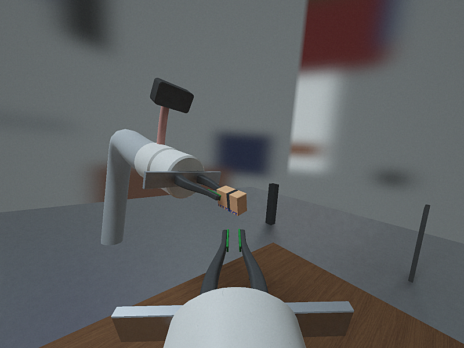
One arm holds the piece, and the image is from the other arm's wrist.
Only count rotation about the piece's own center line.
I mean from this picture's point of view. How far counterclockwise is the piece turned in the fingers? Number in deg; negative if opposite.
16
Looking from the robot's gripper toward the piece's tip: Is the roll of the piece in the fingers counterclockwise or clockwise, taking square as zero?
Clockwise
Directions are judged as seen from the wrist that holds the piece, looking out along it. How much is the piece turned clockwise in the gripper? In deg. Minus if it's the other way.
16
